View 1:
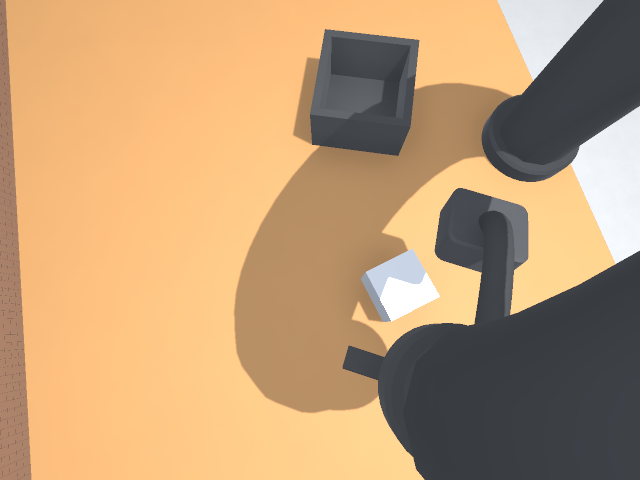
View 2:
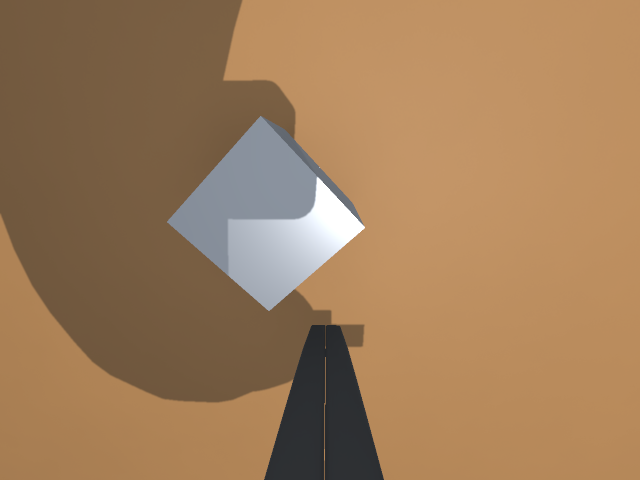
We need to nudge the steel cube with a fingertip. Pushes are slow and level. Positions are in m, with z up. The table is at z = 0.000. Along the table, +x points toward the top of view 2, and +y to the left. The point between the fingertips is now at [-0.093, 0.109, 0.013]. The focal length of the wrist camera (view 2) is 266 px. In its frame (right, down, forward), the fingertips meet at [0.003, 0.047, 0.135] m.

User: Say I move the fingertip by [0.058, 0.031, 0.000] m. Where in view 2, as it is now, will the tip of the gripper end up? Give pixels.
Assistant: [255, 220]

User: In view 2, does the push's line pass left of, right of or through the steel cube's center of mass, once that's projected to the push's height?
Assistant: Left of it

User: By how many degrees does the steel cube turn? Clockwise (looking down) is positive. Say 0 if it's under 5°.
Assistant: 42
